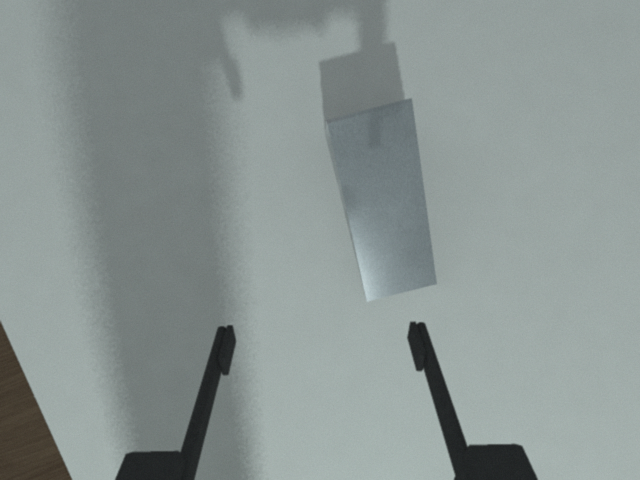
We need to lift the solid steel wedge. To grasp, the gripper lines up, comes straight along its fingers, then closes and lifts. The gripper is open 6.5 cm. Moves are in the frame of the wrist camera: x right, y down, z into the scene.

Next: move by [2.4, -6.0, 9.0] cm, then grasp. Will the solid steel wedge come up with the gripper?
No

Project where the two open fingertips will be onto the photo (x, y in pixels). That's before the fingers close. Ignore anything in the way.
[307, 199] and [410, 197]
